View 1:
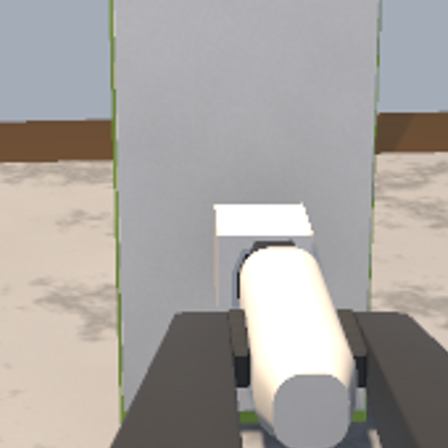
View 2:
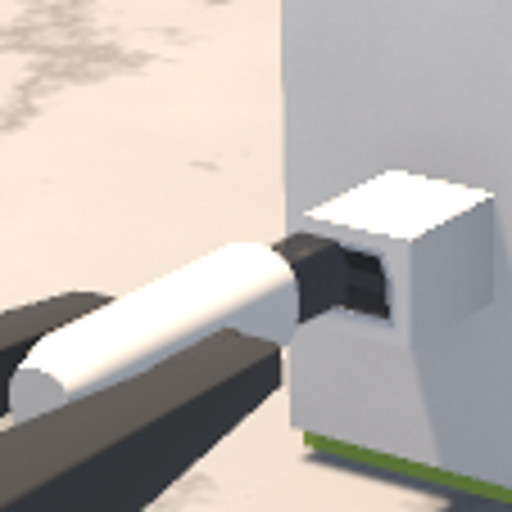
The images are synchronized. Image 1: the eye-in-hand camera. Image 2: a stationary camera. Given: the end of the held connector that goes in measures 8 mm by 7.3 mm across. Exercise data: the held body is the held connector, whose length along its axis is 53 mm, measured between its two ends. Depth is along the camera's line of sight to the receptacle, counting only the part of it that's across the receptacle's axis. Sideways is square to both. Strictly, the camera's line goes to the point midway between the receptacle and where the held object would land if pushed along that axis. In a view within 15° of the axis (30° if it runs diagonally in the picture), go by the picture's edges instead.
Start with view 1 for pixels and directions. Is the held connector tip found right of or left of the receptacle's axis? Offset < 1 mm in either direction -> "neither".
right
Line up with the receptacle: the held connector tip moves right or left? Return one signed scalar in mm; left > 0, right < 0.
1.7
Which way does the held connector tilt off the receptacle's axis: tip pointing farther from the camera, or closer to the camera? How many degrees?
1° farther
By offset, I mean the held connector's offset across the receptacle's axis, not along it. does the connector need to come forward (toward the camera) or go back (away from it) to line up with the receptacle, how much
back, 5.1 mm
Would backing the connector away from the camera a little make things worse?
No
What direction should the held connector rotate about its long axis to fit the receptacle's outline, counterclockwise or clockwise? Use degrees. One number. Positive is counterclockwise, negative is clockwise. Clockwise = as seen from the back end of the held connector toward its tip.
0
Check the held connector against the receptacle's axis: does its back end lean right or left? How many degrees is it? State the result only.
1° right
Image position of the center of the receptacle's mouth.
[264, 278]
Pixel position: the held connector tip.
[273, 263]
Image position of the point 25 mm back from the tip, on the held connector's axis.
[288, 321]
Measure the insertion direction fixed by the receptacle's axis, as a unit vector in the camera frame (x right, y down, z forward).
[0.00, -0.29, 0.96]
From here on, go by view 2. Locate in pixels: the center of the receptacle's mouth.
[358, 281]
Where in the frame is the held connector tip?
[320, 263]
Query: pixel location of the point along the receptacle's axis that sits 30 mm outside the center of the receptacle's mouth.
[206, 364]
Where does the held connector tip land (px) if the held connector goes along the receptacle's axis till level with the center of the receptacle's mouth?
[362, 241]
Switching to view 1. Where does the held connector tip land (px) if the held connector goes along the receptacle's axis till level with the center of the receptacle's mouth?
[269, 245]
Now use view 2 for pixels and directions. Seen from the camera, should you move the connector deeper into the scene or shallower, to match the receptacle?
Deeper
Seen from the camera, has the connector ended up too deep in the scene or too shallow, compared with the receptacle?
Too shallow
